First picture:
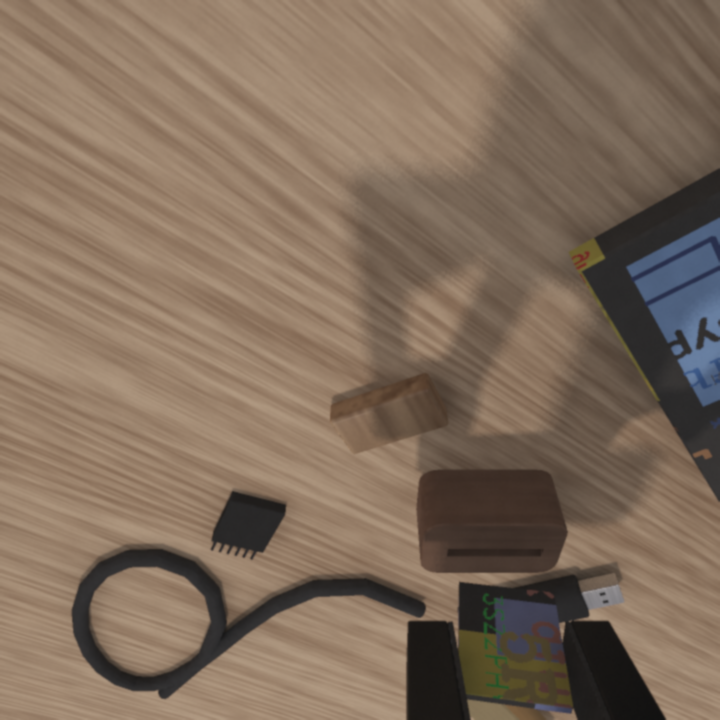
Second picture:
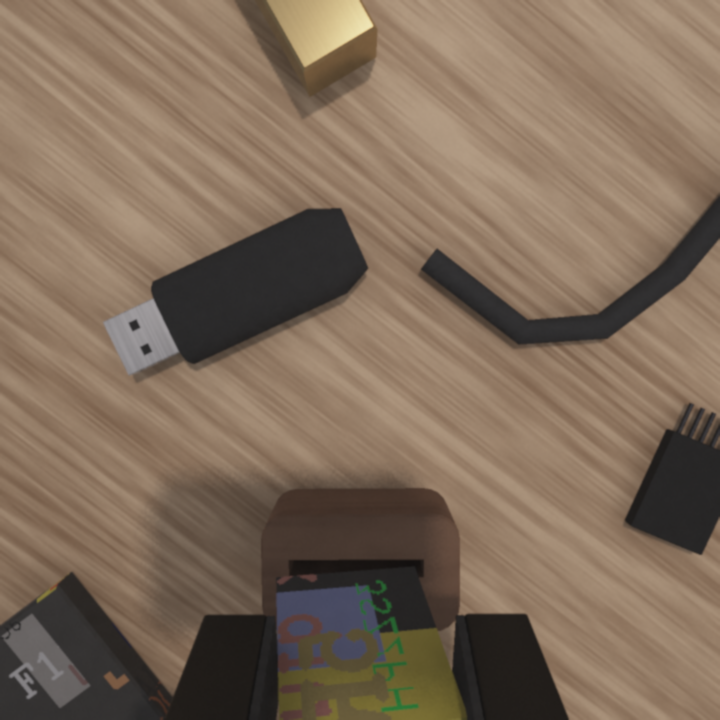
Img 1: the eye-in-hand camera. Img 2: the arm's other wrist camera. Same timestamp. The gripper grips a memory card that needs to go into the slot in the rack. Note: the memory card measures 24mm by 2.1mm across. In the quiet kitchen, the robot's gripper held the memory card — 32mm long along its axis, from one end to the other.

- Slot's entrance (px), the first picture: (494, 552)
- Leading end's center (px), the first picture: (505, 589)
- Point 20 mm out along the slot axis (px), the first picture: (508, 625)
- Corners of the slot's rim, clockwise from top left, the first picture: (447, 549), (543, 549), (541, 556), (446, 556)
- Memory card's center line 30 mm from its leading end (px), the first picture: (514, 694)
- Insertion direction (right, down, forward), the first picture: [0.00, -0.65, 0.76]
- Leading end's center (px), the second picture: (346, 576)
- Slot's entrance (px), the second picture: (356, 568)
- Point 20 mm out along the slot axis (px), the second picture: (354, 619)
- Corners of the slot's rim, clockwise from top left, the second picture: (288, 559), (424, 559), (424, 577), (288, 577)
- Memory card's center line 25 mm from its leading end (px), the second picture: (367, 691)
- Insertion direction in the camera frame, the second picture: [0.01, -0.07, 1.00]
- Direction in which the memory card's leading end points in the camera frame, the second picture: [-0.14, -0.31, 0.94]
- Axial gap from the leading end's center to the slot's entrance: 9.2 mm
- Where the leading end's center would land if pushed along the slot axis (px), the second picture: (347, 556)
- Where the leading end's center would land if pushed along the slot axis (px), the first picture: (499, 557)
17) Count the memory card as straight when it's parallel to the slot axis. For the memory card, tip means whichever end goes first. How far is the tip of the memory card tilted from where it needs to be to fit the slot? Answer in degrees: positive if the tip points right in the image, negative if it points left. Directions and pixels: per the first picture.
+5°
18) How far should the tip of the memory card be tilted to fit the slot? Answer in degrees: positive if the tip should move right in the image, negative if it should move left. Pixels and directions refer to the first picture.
-5°
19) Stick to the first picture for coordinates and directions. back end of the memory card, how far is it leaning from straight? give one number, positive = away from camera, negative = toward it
-15°
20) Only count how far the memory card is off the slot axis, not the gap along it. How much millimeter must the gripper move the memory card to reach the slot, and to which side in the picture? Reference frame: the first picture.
1.0 mm to the left
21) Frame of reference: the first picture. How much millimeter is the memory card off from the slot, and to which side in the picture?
1.0 mm to the right
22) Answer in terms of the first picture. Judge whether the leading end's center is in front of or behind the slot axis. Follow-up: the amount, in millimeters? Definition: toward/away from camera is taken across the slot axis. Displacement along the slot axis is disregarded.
Behind, 2.7 mm
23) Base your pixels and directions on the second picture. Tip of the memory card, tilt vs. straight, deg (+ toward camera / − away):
14°
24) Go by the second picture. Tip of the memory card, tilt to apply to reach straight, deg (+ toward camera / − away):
-14°
